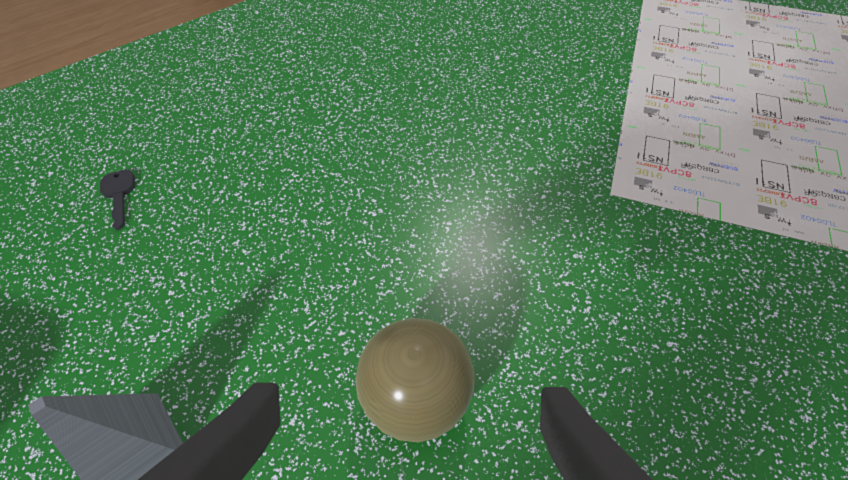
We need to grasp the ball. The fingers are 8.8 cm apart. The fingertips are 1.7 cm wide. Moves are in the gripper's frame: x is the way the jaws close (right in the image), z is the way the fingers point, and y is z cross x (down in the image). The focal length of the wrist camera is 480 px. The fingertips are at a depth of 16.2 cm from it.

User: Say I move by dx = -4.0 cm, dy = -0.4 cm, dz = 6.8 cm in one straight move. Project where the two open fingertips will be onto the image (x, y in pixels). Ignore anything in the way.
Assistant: (241, 326) and (424, 328)

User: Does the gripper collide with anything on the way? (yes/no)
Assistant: yes
